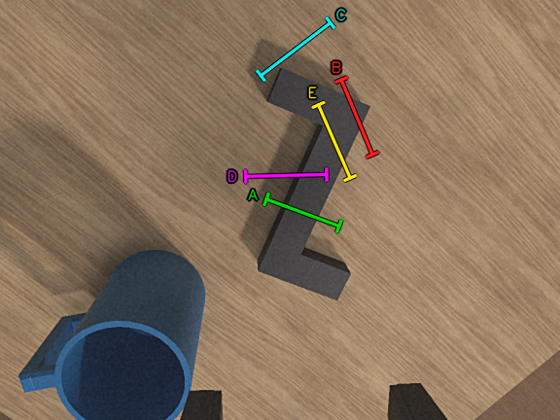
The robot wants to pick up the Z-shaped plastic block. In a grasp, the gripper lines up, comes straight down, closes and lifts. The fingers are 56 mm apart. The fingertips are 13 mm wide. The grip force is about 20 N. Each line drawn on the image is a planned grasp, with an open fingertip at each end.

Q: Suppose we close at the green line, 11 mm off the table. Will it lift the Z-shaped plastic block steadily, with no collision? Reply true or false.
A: true
